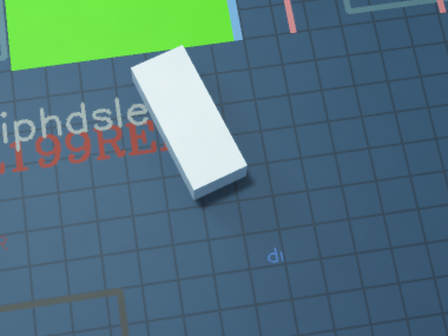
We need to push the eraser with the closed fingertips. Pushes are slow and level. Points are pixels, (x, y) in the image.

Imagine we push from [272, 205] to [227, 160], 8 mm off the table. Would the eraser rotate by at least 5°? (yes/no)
no
